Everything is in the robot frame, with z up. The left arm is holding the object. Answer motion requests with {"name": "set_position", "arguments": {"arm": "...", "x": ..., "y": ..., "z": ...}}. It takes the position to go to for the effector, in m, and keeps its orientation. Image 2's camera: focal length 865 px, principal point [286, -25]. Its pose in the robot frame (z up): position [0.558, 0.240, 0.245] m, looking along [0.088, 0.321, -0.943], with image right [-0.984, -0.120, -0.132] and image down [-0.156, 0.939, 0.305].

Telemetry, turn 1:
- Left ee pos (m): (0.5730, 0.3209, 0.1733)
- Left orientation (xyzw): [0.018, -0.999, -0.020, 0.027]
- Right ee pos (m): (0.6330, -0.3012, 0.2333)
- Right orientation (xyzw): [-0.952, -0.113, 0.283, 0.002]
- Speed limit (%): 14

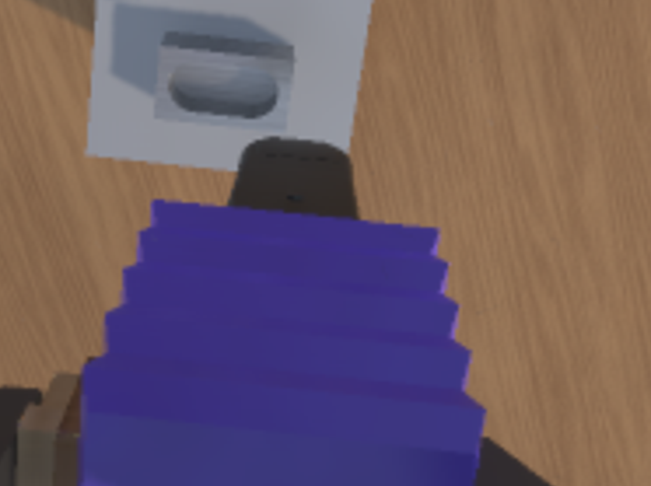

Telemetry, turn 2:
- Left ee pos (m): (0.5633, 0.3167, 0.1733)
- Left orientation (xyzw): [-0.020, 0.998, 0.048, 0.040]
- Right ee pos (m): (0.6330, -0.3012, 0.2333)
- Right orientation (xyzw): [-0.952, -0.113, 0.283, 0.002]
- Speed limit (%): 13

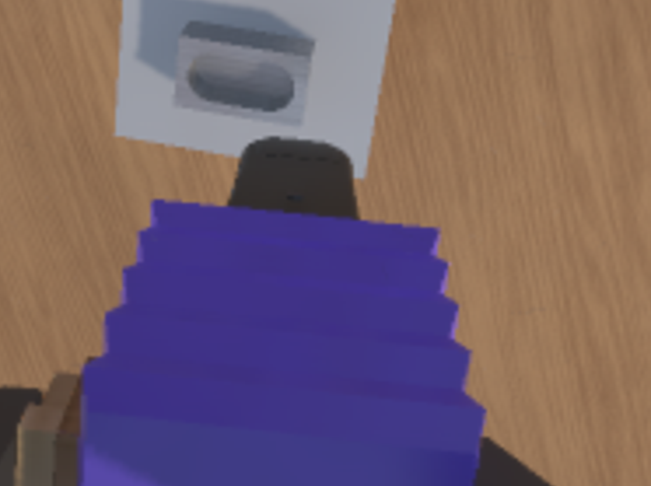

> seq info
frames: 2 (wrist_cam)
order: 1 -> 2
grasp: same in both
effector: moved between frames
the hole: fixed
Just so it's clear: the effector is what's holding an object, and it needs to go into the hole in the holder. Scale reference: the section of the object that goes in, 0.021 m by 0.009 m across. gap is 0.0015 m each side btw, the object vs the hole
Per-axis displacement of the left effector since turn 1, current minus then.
(-0.0097, -0.0042, 0.0000)

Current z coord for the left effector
0.1733

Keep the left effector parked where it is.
{"name": "set_position", "arguments": {"arm": "left", "x": 0.5633, "y": 0.3167, "z": 0.1733}}
